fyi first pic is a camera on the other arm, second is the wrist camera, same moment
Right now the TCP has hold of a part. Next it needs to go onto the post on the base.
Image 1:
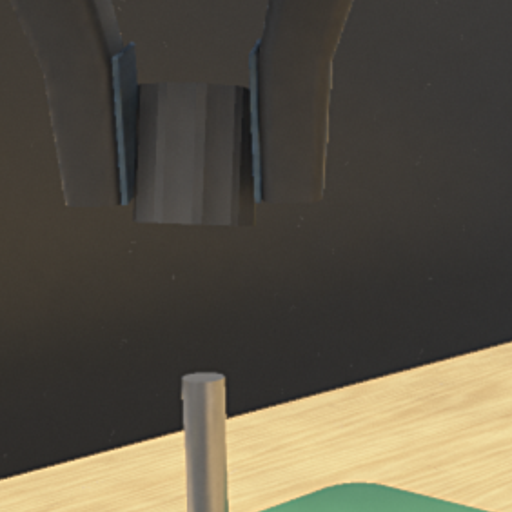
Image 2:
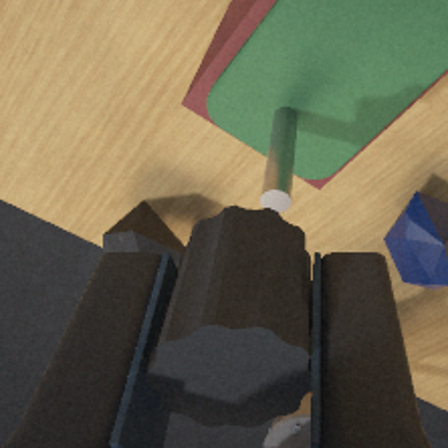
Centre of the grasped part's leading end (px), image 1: (193, 224)
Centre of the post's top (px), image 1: (203, 377)
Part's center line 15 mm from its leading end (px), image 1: (197, 132)
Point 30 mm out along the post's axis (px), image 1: (196, 190)
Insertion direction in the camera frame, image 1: [0.03, 0.99, 0.14]
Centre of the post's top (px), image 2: (275, 201)
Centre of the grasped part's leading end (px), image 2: (248, 255)
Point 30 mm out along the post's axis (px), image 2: (261, 325)
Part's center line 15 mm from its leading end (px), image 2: (238, 331)
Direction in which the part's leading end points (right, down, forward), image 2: [-0.06, -0.51, 0.86]
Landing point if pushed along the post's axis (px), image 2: (262, 166)
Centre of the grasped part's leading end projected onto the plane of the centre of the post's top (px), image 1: (198, 364)
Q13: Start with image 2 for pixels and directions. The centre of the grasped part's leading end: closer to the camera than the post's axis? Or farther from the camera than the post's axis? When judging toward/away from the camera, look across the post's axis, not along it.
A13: Closer
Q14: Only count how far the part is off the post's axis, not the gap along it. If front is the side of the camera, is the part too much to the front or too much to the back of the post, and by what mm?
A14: Too much to the front, 9.3 mm.
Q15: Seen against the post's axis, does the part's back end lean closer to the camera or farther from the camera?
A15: Closer
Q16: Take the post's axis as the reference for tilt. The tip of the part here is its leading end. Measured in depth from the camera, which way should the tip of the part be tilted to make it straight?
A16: Toward the camera
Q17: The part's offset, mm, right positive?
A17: -3.7 mm
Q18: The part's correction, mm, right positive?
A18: 3.7 mm
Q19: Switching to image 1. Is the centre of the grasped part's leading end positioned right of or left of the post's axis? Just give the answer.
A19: Left
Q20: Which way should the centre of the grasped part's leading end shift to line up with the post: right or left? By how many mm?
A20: 0.7 mm right
